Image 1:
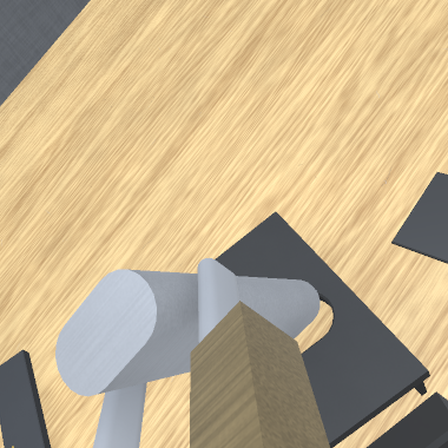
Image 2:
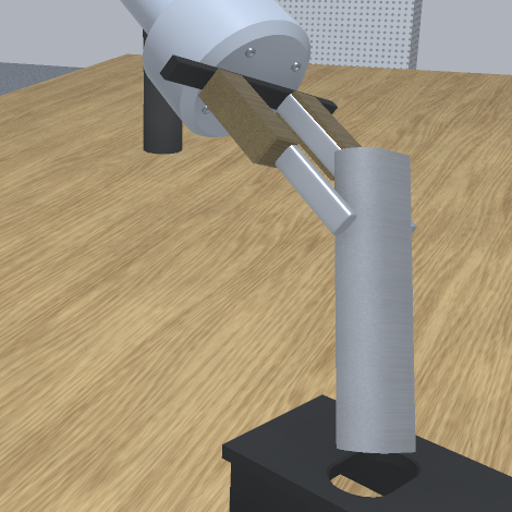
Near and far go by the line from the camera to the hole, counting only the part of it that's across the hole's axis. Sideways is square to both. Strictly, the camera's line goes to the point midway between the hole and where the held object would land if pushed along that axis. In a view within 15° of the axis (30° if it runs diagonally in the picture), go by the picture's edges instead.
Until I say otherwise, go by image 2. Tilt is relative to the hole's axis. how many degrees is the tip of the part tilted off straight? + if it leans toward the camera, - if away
+25°

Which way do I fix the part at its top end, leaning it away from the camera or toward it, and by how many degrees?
Toward the camera, 25°

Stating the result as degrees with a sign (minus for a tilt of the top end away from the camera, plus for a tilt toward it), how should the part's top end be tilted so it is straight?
+25°

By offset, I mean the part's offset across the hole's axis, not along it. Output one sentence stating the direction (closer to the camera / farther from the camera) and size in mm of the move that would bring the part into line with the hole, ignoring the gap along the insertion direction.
Move it 2 mm farther from the camera.

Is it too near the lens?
Yes

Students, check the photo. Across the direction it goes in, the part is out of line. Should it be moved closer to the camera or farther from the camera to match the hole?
Farther

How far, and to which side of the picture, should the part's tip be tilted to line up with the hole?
5° to the left

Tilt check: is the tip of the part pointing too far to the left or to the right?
right

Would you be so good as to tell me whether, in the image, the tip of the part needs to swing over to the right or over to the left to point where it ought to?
It needs to swing 5° over to the left.
